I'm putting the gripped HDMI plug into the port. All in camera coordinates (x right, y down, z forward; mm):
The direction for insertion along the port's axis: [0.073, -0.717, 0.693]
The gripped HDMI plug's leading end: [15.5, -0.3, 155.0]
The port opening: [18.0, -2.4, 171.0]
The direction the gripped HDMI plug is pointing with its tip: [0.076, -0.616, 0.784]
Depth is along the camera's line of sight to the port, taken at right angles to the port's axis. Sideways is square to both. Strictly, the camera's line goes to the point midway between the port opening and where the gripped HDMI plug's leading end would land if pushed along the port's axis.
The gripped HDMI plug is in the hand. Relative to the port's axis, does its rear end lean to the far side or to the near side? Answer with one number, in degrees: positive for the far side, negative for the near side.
-8
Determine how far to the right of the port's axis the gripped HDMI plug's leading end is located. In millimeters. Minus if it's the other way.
-0.8
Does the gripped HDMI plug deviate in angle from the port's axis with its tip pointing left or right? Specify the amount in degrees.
0°
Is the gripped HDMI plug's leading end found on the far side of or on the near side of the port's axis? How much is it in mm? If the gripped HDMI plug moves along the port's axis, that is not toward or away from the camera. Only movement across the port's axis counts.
10.1 mm to the near side
